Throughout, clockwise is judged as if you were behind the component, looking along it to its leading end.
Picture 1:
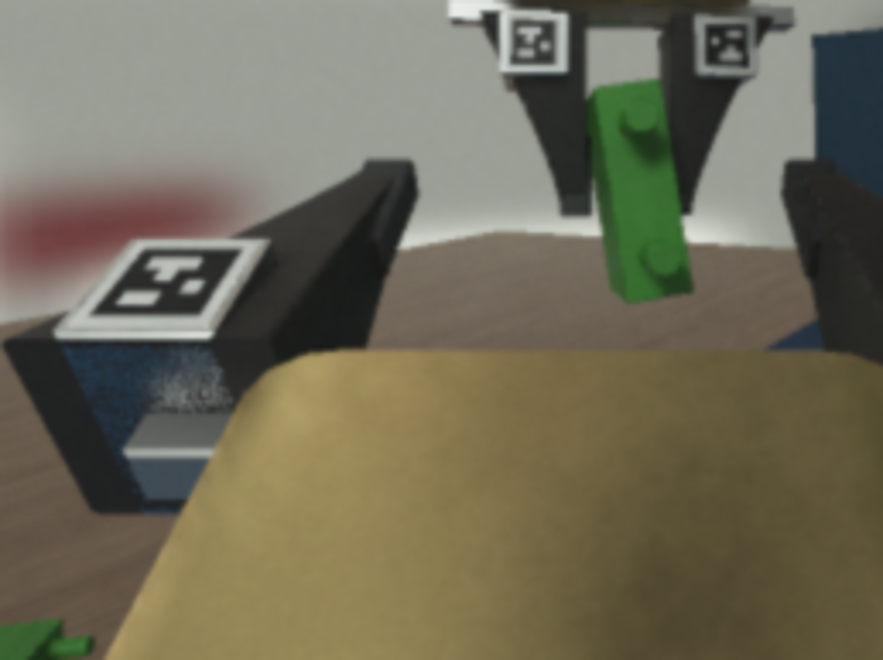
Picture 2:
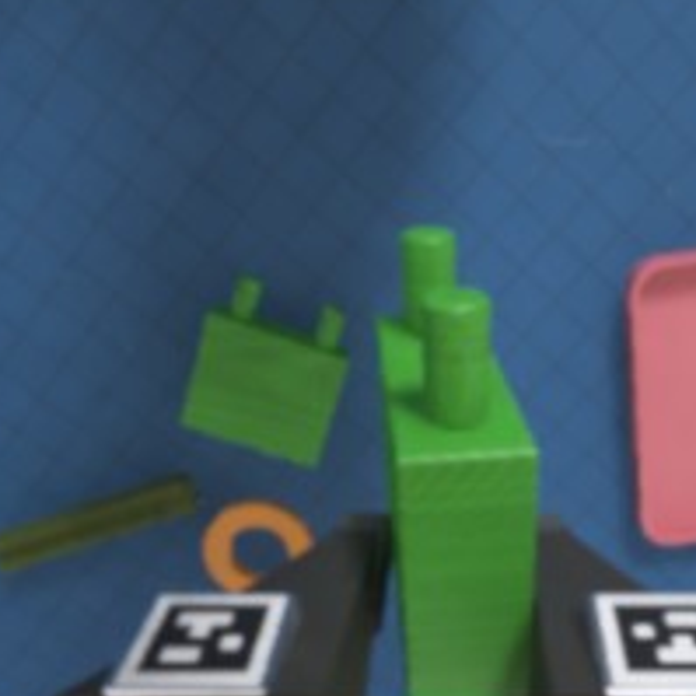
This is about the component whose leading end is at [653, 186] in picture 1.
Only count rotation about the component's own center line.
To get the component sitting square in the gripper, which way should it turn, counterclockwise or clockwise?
Counterclockwise

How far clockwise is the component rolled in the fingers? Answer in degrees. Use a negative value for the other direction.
9
